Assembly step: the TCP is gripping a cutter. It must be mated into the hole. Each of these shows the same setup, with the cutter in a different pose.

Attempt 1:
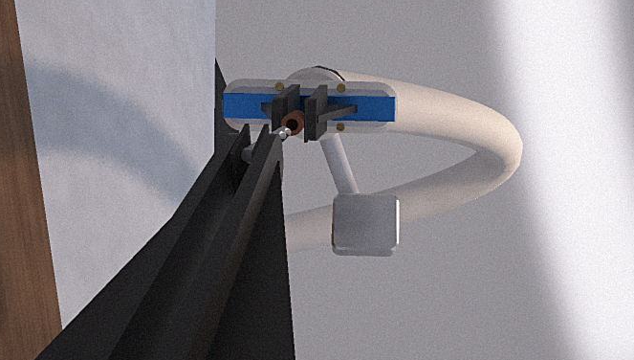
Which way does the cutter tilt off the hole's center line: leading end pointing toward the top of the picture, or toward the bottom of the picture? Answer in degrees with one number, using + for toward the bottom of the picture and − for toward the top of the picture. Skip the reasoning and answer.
-1

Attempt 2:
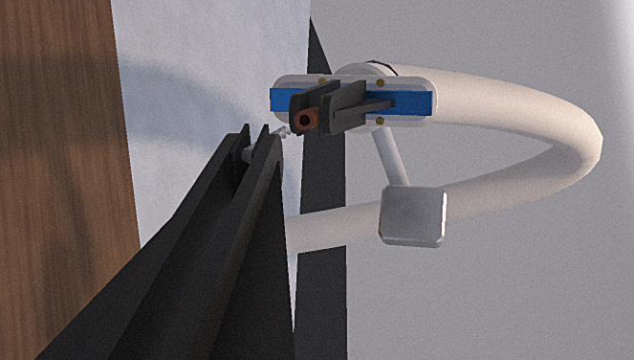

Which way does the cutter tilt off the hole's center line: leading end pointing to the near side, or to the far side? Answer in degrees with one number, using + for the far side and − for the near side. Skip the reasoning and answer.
7

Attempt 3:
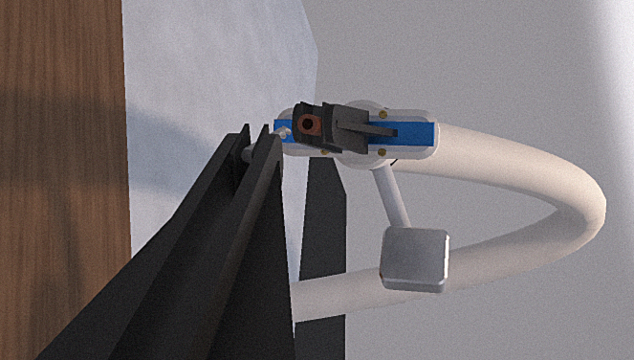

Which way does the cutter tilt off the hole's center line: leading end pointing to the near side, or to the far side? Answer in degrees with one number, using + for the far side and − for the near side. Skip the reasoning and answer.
9

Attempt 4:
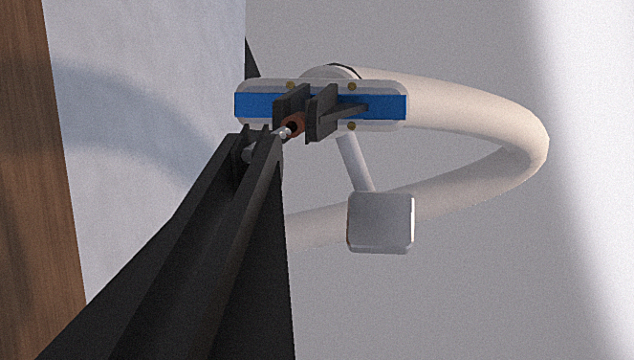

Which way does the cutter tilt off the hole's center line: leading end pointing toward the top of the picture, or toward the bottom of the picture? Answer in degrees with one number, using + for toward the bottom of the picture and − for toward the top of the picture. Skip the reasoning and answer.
0

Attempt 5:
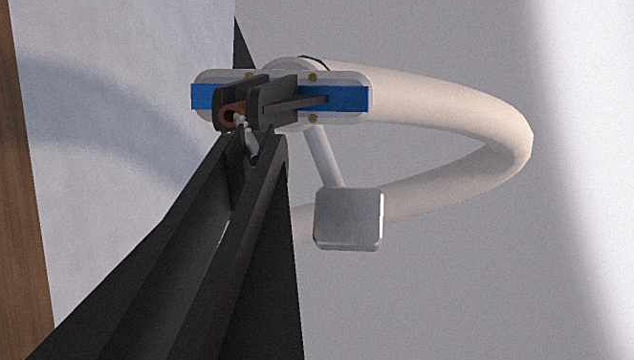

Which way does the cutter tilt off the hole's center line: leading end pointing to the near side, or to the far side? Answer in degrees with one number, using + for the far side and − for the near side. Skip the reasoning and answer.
16

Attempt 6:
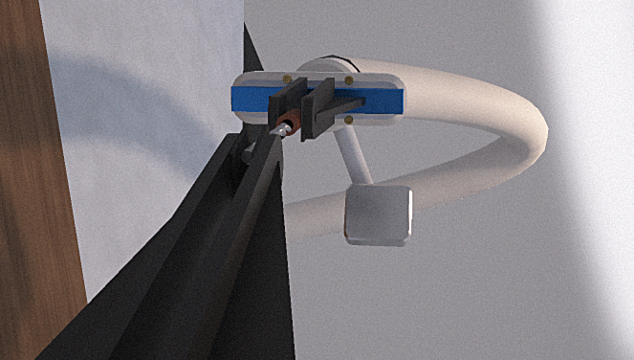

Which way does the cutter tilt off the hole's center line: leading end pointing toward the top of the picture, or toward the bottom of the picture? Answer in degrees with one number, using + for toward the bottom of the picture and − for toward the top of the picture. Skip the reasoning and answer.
0

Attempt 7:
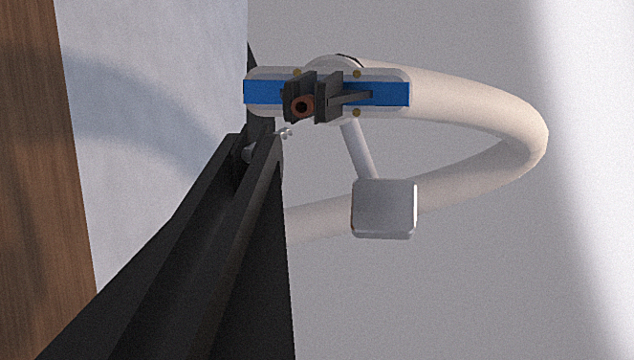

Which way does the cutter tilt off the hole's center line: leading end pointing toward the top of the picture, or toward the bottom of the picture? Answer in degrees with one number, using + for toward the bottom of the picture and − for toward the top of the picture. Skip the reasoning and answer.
0

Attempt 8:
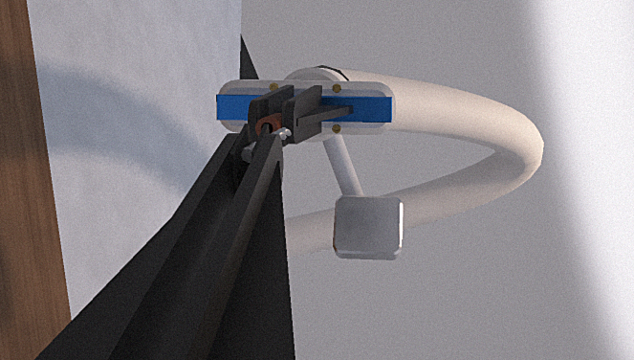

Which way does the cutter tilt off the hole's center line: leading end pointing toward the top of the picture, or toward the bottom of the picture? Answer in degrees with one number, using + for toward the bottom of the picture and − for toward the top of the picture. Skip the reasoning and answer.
0
